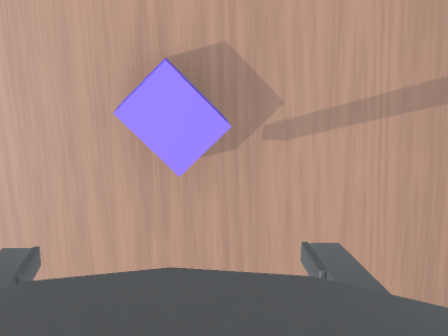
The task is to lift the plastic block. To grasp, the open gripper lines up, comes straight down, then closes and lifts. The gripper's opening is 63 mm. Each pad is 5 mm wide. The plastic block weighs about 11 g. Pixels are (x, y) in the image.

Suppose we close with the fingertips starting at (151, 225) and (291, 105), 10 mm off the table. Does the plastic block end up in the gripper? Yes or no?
No
